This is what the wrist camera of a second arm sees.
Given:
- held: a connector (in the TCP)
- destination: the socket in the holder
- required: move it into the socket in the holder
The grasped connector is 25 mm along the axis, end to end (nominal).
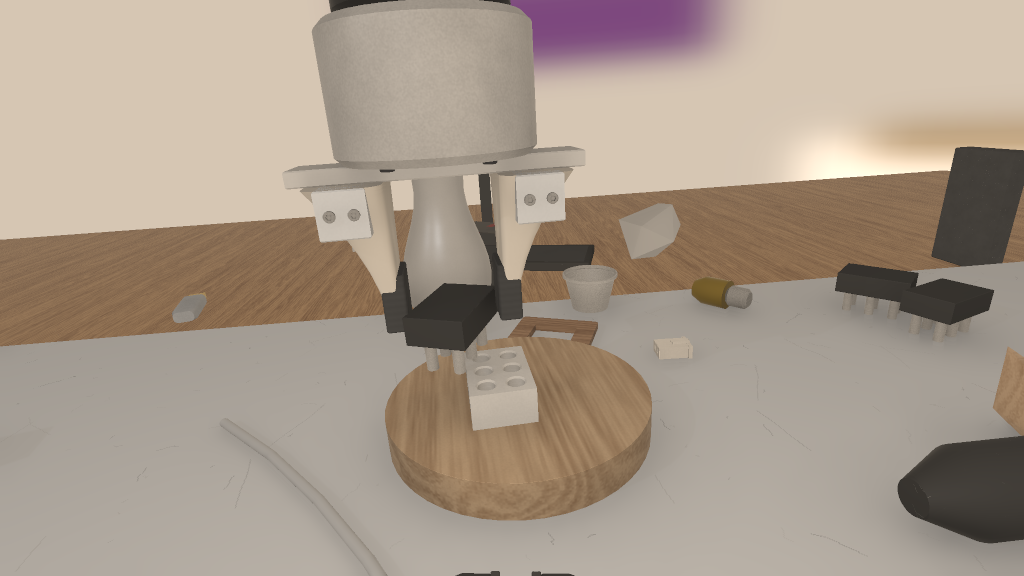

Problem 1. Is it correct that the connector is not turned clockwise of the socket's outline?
No

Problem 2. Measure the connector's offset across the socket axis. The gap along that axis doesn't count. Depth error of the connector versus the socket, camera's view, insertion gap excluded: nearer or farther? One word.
farther

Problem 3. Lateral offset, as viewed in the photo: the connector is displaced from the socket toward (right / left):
Left

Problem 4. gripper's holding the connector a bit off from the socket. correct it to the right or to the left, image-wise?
to the right

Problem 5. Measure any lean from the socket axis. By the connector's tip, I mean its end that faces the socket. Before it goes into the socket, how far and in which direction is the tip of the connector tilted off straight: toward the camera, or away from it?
2° away from the camera

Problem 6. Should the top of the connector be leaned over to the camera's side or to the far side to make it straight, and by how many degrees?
To the far side, 2 degrees.

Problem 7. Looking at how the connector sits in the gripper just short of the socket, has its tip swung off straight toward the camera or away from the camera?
Its tip has swung 2° away from the camera.

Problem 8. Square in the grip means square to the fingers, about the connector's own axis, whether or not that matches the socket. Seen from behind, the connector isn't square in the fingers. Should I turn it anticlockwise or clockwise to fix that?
anticlockwise

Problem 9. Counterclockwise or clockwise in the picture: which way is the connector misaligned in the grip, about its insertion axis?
clockwise

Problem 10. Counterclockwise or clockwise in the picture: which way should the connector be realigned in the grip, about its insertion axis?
counterclockwise
